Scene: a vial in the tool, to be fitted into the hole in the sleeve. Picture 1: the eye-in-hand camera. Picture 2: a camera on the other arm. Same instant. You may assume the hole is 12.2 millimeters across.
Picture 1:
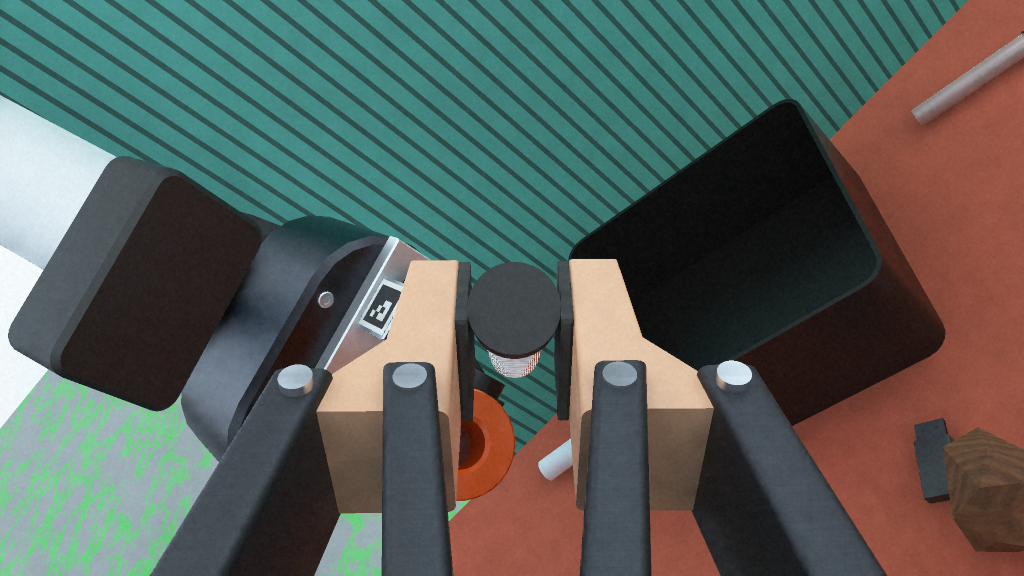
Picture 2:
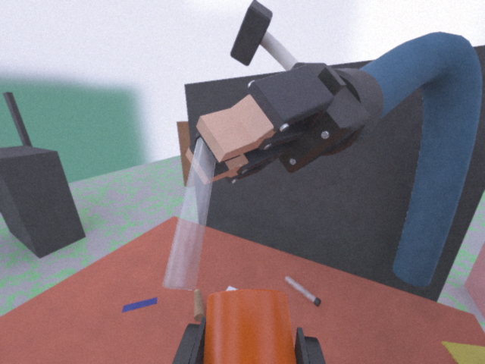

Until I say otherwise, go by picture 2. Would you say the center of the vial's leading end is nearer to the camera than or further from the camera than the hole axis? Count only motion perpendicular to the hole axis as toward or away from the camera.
further

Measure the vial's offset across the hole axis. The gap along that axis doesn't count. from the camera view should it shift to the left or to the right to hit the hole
to the right

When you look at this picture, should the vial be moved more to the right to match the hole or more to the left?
right

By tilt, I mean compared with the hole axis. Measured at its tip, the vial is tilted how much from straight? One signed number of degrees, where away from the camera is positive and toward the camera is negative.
+8°

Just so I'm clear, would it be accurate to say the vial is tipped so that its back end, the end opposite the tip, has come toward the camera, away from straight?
Yes
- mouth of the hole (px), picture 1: (459, 443)
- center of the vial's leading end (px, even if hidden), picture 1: (514, 353)
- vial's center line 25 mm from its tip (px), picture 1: (514, 342)
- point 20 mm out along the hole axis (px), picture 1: (468, 441)
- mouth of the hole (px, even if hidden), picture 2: (246, 296)
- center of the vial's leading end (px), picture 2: (178, 288)
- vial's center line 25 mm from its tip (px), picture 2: (192, 221)
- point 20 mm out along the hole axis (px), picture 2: (244, 238)
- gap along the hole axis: 3 mm
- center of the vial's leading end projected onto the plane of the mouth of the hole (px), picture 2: (177, 299)
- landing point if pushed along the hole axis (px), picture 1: (512, 355)

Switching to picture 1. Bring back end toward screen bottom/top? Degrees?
Toward screen top, 2°

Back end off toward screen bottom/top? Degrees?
Toward screen bottom, 2°
